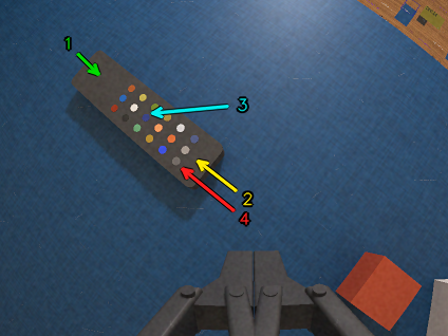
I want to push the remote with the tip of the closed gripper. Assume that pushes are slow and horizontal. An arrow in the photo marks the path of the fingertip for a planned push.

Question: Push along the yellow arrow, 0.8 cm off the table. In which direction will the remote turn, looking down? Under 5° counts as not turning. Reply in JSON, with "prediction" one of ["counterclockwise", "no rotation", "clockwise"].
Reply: {"prediction": "no rotation"}

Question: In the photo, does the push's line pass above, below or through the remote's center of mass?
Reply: Through it

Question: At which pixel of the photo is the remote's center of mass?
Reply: (140, 113)

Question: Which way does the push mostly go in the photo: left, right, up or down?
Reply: left

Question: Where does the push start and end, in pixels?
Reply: From (235, 190) to (198, 161)
